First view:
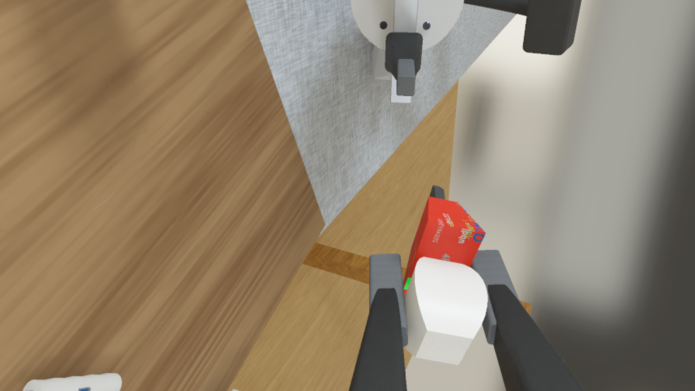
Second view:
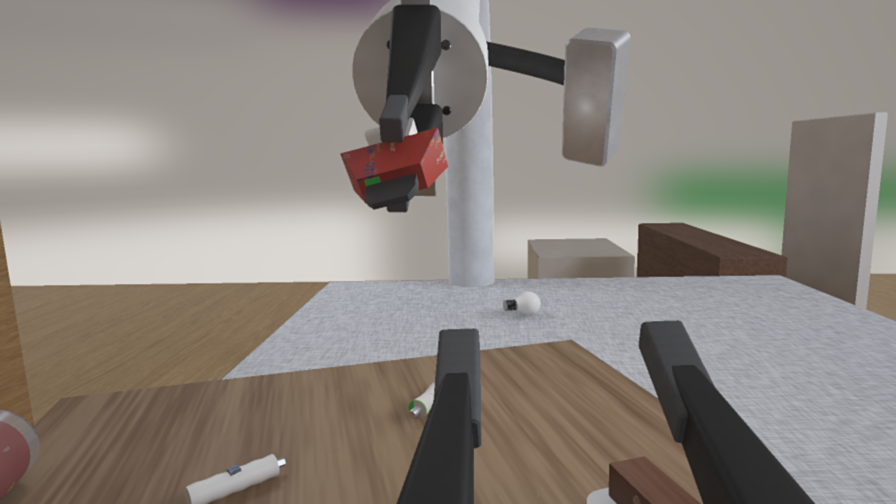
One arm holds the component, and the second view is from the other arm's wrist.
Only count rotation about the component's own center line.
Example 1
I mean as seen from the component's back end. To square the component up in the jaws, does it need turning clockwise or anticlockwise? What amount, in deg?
anticlockwise, 13.5 degrees
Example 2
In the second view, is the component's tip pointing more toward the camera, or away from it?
toward
